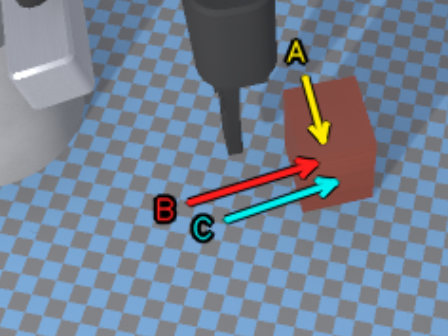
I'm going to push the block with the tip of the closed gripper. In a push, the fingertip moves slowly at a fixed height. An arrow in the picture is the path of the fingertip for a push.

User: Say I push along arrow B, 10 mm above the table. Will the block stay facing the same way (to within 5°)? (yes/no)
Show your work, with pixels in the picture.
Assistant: The push goes from (189, 202) to (314, 163).
In the picture, it goes mostly right.
The center of mass is at (328, 144). Projected to the push's height, it's at (328, 159).
The push's line passes through the center of mass.
Pushing right, through the center of mass, slides it with almost no turn.
Answer: yes
